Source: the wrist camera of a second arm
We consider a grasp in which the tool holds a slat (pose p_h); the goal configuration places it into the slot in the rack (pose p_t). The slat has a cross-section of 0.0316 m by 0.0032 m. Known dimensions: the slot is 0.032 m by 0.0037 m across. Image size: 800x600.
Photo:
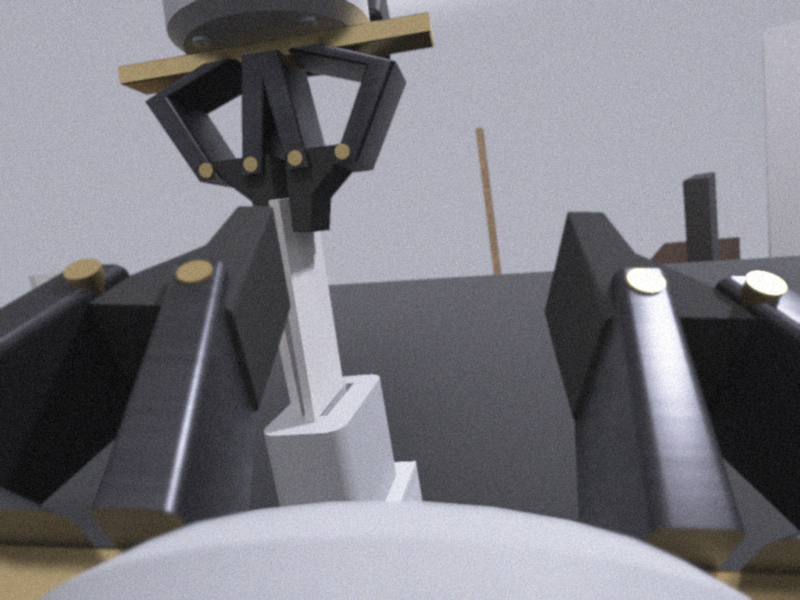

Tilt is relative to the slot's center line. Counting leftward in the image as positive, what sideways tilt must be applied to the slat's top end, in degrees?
2°

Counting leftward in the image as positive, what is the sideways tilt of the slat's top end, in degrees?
-2°

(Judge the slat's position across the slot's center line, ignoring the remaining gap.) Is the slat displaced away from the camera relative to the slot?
No

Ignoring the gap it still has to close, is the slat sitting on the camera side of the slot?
Yes

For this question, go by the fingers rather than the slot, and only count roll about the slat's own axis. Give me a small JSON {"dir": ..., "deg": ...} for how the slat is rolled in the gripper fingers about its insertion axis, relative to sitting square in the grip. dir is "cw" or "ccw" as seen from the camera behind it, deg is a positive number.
{"dir": "cw", "deg": 4}

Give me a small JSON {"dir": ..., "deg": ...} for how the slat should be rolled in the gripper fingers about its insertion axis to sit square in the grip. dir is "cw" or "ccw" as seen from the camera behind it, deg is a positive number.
{"dir": "ccw", "deg": 4}

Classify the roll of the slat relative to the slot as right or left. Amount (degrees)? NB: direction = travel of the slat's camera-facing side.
1° right

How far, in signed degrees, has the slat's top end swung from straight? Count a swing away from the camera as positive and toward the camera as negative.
-2°

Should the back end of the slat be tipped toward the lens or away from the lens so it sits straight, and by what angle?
Away from the lens, 2°

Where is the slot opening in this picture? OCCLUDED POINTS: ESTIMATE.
(337,398)

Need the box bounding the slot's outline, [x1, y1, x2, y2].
[317, 382, 354, 416]

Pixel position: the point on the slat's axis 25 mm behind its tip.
(315,337)

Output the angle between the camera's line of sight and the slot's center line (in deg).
71

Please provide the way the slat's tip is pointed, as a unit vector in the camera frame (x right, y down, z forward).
[0.12, 0.97, 0.20]

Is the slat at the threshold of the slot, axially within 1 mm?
Yes

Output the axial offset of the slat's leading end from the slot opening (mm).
0.4

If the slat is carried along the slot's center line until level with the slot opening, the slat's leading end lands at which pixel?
(326,404)
